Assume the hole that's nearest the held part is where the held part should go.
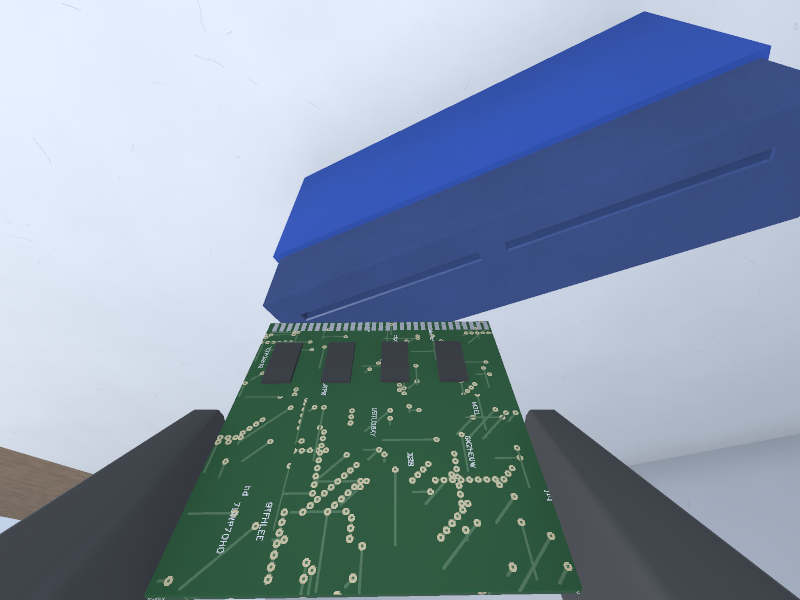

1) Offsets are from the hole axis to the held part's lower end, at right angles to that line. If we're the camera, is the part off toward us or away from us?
toward us
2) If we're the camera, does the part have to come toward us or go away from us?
away from us
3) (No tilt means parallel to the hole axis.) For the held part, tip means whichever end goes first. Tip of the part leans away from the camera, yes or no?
Yes
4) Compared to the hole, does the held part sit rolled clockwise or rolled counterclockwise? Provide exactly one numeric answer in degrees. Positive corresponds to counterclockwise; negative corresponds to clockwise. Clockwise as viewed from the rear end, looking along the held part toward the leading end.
-25
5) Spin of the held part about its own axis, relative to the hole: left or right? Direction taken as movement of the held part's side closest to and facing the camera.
right
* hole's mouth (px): (384, 289)
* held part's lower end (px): (379, 323)
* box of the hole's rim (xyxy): [301, 252, 481, 320]
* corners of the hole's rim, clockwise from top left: (301, 315), (478, 252), (481, 259), (306, 320)
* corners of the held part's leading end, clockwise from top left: (274, 322), (484, 320), (483, 325), (275, 326)
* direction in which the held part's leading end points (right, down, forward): [-0.01, -0.56, 0.83]
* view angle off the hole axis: 43 deg
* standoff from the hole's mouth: 16.6 mm
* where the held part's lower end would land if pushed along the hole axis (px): (381, 285)
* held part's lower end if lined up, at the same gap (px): (383, 327)
